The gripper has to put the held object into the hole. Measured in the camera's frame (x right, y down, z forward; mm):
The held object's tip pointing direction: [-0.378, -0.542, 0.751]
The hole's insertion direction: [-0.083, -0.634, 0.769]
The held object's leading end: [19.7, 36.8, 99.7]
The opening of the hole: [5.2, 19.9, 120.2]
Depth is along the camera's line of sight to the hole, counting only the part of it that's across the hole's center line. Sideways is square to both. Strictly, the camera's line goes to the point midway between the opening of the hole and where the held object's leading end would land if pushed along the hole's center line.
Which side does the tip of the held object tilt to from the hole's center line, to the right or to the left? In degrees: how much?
left, 18°
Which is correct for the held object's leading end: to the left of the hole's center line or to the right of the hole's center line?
right
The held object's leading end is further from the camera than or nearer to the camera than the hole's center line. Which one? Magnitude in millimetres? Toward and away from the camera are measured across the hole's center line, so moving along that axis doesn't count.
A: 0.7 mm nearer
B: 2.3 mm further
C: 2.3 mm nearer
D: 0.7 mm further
B
